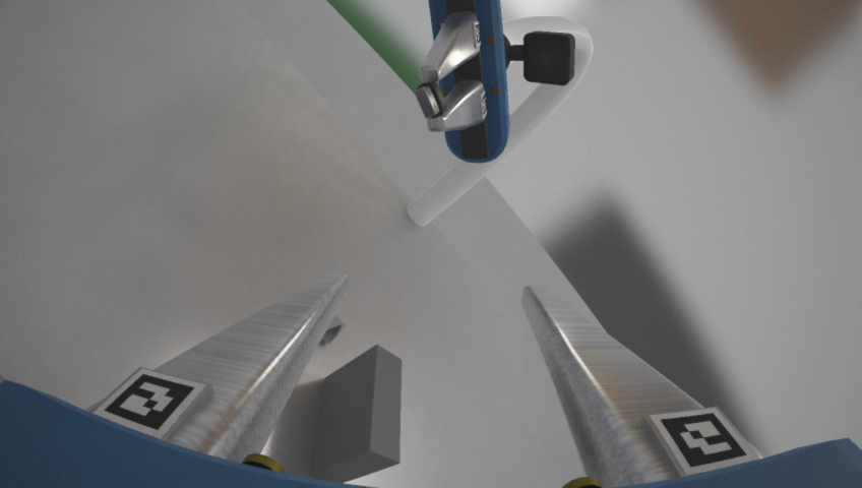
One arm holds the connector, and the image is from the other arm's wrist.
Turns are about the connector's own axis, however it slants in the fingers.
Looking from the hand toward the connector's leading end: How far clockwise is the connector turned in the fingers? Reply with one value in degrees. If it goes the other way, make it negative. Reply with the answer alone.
18
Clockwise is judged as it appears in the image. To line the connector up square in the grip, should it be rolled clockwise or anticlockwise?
clockwise
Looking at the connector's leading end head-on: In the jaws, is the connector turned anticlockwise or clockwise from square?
anticlockwise
